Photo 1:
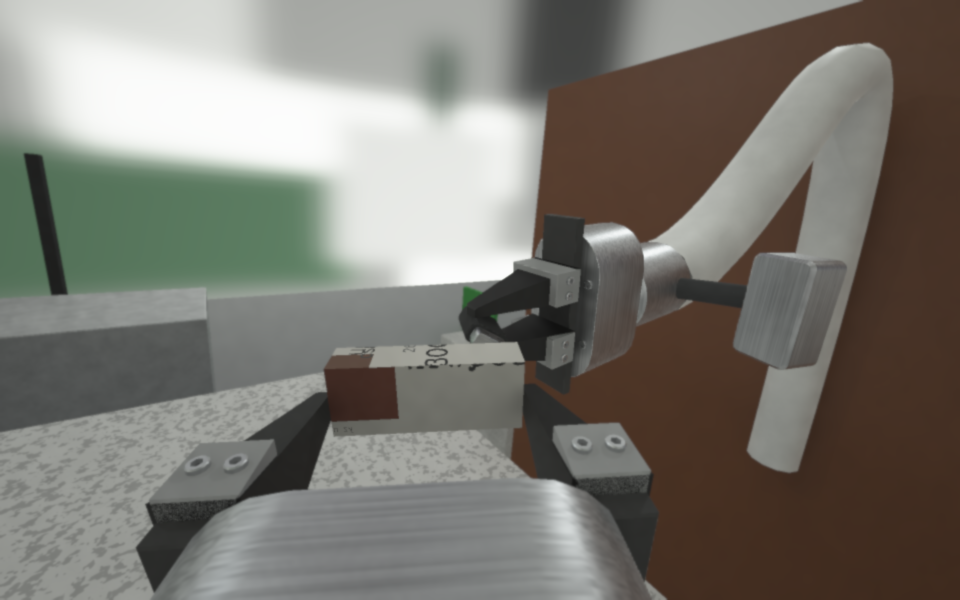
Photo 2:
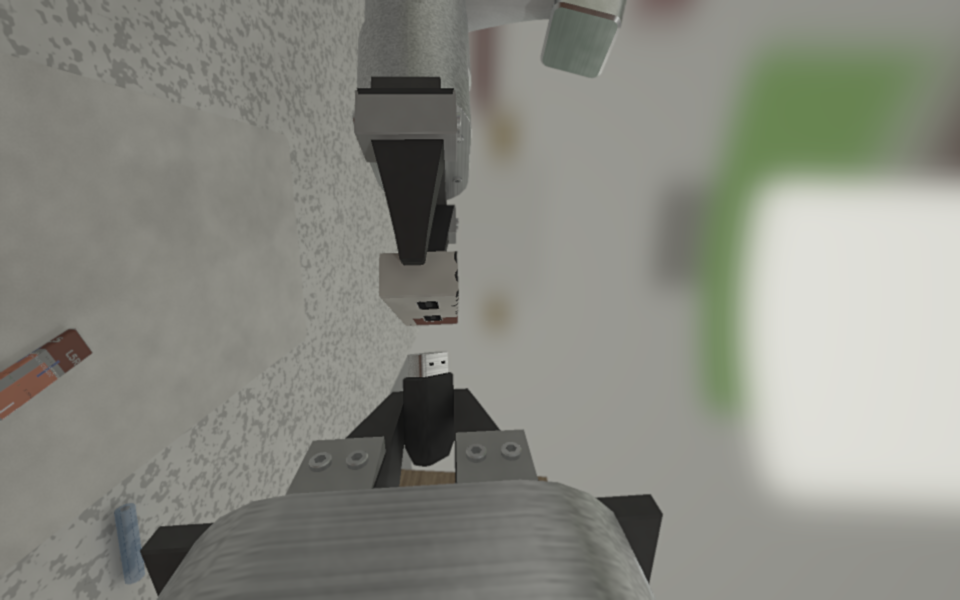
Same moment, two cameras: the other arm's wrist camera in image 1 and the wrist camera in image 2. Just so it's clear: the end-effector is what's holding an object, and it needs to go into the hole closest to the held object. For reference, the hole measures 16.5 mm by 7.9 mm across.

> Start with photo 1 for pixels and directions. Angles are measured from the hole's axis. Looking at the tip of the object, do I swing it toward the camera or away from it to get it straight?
Toward

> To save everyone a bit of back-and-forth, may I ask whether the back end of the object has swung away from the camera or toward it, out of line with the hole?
Toward

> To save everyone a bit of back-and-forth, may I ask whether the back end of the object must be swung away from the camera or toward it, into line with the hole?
Away

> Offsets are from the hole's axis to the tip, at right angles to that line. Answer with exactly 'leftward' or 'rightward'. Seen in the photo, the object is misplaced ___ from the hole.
rightward

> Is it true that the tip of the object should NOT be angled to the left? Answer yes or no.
no

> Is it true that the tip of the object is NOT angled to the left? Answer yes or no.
yes

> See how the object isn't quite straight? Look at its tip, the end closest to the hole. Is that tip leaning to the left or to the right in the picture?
Right
